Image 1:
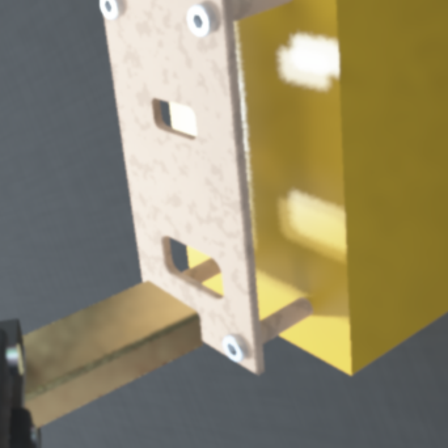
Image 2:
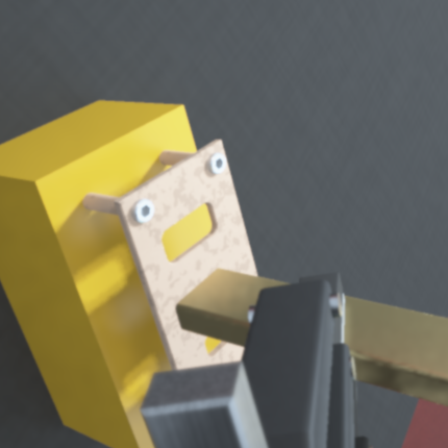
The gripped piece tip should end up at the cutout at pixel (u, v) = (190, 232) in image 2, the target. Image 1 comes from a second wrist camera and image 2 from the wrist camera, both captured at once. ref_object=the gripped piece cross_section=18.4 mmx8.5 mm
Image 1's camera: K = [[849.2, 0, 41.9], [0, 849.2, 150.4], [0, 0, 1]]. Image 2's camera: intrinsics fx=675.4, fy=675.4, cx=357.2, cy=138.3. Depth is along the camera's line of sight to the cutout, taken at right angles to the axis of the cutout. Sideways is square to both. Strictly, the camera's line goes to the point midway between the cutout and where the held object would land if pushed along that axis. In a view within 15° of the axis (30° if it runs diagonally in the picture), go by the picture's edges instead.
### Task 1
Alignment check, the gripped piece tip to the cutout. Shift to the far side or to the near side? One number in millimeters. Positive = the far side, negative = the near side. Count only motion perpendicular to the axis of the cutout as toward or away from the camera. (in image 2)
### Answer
9.9
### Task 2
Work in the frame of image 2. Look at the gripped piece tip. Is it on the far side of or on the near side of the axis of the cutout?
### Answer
near side
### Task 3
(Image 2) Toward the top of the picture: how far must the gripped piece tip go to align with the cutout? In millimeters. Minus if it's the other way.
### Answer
16.9
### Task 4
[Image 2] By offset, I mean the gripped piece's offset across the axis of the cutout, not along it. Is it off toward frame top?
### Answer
No
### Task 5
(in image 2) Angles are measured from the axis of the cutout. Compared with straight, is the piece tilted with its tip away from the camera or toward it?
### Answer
It's tilted with its tip toward the camera.
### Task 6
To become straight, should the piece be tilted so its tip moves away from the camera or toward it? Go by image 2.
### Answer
It should be tilted so its tip moves away from the camera.
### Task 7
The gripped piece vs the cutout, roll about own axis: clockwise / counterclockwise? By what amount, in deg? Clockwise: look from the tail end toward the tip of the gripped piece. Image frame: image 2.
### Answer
0°
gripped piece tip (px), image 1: (173, 312)
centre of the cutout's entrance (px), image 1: (191, 267)
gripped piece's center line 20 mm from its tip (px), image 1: (93, 349)
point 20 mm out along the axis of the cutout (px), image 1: (125, 301)
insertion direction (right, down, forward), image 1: [0.84, -0.33, 0.44]
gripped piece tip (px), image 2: (201, 298)
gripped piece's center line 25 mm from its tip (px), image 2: (276, 317)
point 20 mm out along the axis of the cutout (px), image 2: (240, 242)
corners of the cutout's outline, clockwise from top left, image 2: (160, 234), (210, 200), (218, 230), (170, 267)
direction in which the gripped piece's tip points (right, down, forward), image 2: [-0.87, -0.07, 0.50]
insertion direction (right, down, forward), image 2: [-0.84, -0.06, 0.54]
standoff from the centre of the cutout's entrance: 20.4 mm
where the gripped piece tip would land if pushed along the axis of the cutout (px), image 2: (150, 284)
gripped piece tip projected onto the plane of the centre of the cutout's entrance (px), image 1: (244, 273)
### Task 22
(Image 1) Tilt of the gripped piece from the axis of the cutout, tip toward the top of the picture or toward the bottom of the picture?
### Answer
down
